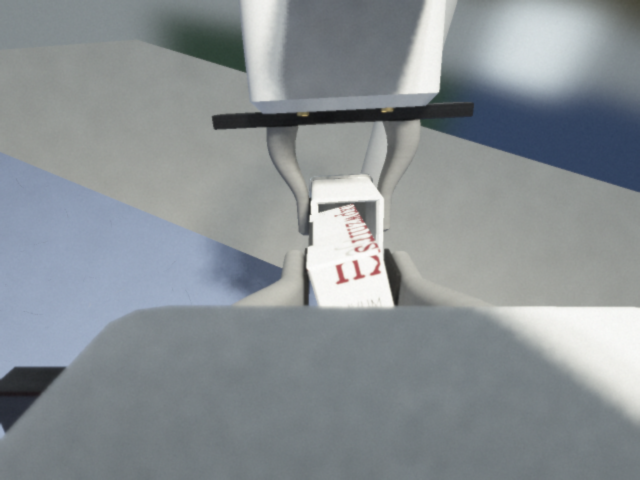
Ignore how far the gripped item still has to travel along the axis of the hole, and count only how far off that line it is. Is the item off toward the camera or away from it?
toward
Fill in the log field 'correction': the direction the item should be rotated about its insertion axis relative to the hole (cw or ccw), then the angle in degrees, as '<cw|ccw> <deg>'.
cw 12.2
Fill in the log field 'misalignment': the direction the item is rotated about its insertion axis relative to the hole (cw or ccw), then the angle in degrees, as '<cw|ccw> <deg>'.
ccw 12.2
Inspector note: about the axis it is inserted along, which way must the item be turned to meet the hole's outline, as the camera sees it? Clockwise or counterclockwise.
clockwise
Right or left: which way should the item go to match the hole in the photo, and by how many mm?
Right, 4.7 mm
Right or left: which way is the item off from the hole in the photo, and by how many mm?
Left, 4.7 mm
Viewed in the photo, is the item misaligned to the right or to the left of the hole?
Left
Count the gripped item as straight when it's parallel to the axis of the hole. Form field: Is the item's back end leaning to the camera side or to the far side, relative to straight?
The back end leans 5.8° to the camera side.
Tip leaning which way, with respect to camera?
Away from the camera.
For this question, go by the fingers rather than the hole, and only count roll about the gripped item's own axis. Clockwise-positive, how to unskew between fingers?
+15.8°
